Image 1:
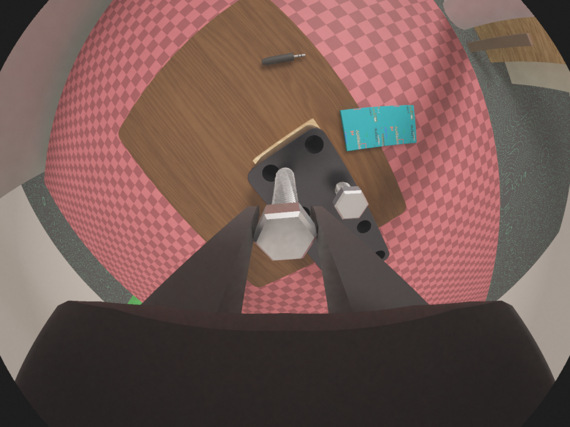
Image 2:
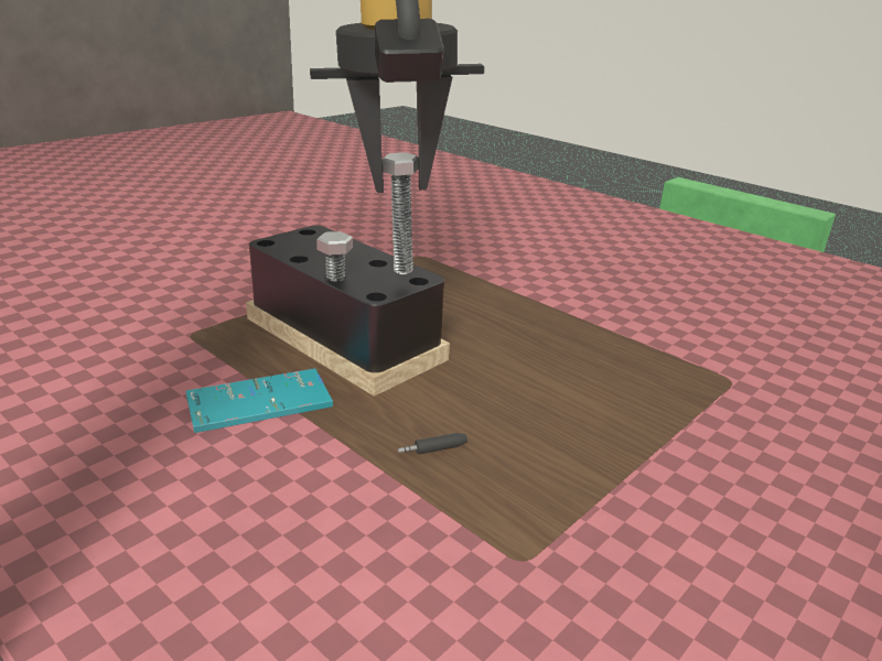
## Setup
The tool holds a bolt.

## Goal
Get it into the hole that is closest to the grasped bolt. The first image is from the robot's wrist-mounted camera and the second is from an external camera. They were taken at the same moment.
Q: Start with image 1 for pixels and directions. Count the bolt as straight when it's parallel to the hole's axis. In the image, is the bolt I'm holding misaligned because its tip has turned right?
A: No

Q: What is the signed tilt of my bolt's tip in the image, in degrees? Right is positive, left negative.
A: -3°

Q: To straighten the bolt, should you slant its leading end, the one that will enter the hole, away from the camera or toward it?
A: toward

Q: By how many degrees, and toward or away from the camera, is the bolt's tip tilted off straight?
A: 2 degrees, away from the camera.

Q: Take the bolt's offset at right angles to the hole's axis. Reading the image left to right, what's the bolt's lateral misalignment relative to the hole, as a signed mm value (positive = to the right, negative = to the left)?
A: +12.6 mm

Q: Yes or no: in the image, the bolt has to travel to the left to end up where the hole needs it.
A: Yes

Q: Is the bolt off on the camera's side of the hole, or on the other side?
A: the camera's side

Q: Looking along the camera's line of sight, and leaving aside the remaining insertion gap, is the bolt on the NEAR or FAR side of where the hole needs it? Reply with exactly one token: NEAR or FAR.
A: NEAR
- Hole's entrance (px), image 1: [271, 173]
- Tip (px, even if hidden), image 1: [285, 176]
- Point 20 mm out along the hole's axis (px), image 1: [268, 180]
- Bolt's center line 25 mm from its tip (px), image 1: [285, 185]
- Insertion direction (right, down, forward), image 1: [0.05, -0.47, 0.88]
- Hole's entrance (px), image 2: [418, 281]
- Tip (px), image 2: [403, 270]
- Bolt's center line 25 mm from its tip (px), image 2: [402, 242]
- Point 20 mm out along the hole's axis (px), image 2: [419, 259]
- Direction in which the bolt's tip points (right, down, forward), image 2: [0.00, 0.87, 0.49]
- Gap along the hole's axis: 10.2 mm
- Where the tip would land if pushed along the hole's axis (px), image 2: [403, 282]
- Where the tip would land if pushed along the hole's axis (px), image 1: [285, 172]
